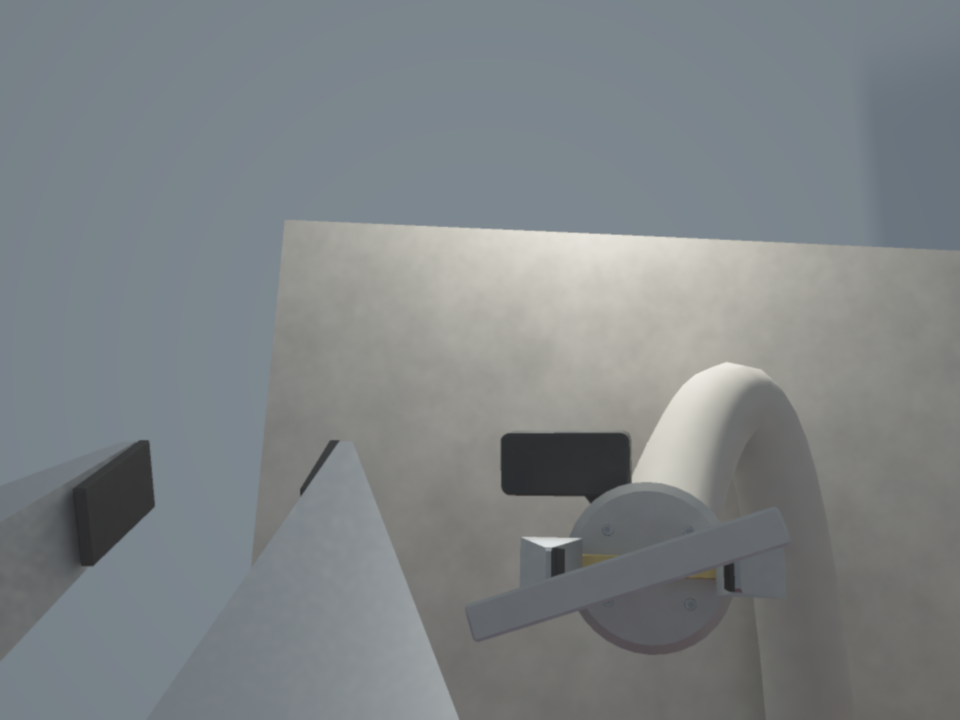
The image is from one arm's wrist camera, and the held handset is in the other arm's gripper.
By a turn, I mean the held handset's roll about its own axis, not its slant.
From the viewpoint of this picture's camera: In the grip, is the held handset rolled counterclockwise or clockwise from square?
Counterclockwise
